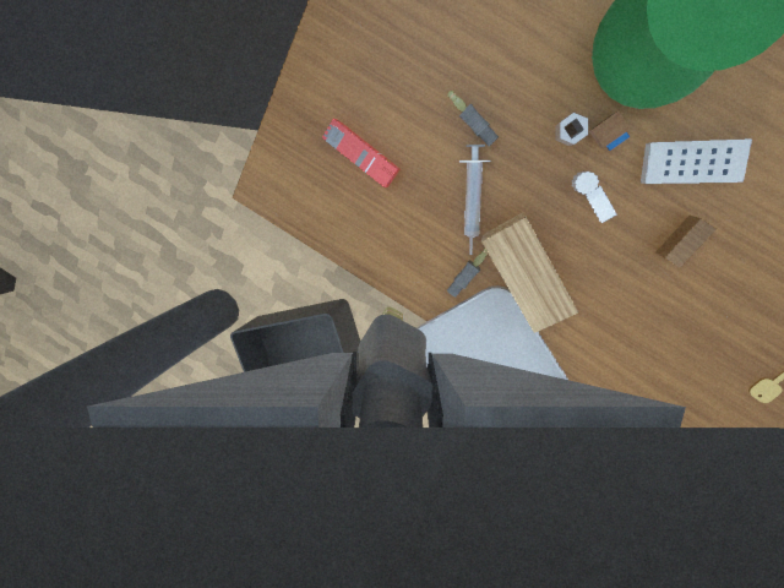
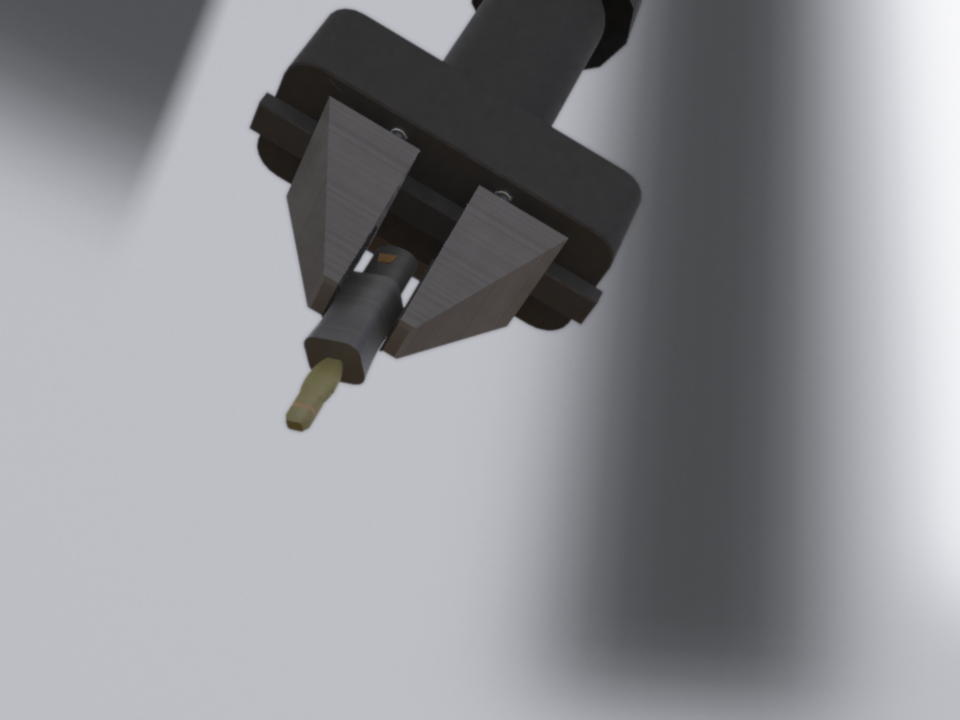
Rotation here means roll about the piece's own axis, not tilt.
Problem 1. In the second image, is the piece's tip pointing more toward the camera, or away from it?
Toward
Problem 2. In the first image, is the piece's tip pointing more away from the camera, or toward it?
Away
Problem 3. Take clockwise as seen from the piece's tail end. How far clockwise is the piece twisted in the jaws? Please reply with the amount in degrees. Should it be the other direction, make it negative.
30
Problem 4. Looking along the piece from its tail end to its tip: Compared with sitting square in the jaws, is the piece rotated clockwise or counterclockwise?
Clockwise
